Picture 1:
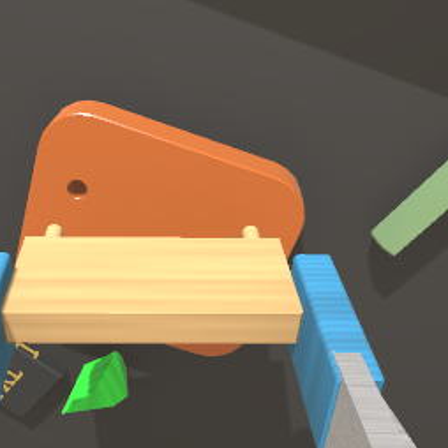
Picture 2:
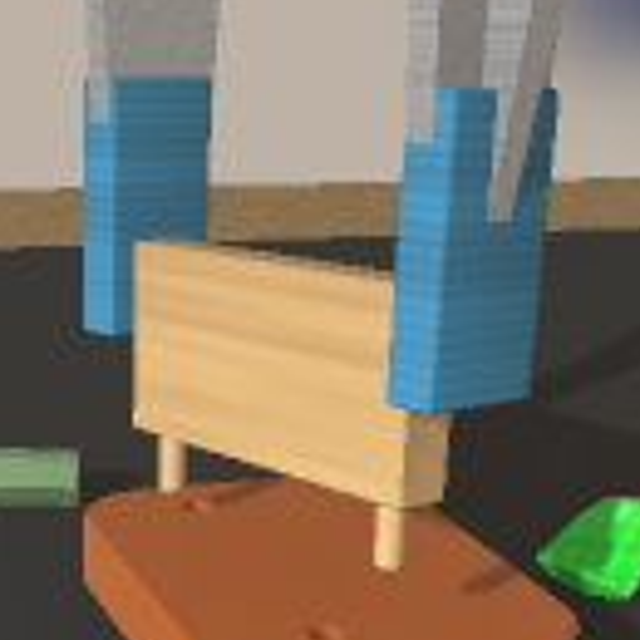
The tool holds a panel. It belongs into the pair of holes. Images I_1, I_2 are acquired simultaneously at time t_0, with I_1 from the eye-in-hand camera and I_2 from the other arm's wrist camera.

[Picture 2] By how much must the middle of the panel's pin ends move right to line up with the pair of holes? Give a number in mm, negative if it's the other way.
-1.8
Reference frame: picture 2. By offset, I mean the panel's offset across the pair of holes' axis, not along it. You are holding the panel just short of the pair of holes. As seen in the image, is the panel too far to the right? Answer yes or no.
Yes
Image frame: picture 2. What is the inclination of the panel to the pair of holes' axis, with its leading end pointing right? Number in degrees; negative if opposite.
2
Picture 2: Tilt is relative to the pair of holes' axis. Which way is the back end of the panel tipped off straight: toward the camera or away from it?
The back end is tipped away from the camera.
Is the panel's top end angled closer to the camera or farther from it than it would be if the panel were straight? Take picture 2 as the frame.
It's angled farther from the camera.
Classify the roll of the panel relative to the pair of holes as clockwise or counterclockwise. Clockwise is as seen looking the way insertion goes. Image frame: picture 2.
counterclockwise
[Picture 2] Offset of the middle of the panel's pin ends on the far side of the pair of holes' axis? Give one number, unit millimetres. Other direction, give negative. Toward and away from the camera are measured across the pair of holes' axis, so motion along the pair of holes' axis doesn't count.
-2.2
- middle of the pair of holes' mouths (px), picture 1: [167, 219]
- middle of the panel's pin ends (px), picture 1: [152, 231]
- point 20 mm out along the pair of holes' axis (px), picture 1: [159, 258]
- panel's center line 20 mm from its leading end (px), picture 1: [152, 276]
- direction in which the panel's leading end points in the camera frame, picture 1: [-0.01, -0.60, 0.80]
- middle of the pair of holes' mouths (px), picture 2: [256, 565]
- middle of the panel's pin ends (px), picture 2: [272, 526]
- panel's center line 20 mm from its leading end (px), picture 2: [278, 390]
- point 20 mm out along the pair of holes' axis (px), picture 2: [267, 437]
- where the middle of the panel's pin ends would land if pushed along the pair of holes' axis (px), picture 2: [268, 572]
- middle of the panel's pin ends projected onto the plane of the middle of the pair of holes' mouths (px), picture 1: [156, 217]
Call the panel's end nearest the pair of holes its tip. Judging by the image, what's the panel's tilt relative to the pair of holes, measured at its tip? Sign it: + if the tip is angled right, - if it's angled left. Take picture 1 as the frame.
-7°
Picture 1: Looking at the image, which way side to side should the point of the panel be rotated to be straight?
Right
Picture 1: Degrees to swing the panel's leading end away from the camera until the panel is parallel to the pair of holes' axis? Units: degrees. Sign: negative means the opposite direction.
1
